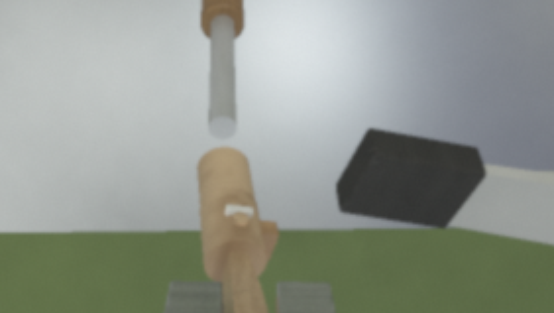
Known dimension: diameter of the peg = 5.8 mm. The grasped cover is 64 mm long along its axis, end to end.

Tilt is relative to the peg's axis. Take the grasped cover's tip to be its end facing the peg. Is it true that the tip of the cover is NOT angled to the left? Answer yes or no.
no
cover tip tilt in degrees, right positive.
-5
